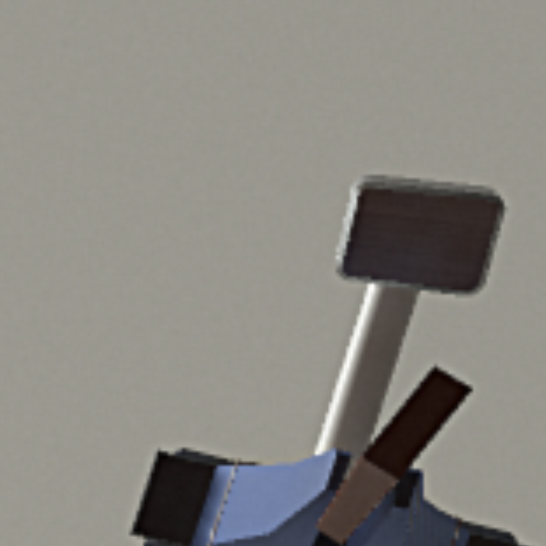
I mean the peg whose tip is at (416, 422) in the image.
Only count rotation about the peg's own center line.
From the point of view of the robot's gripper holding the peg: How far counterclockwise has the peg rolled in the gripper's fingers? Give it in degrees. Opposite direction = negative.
19
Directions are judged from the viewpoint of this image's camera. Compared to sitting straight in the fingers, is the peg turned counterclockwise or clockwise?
clockwise
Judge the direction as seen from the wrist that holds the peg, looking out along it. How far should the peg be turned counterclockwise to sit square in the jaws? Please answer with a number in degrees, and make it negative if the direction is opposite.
-19
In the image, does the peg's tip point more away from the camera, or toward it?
toward
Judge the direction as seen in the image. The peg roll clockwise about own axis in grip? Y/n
yes
